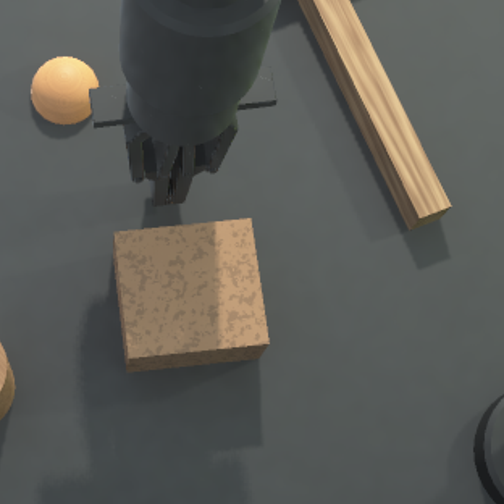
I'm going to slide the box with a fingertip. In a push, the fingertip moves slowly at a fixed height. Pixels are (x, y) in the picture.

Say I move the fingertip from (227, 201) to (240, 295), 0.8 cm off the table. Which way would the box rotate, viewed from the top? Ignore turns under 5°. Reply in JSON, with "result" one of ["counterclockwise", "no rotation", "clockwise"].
{"result": "clockwise"}
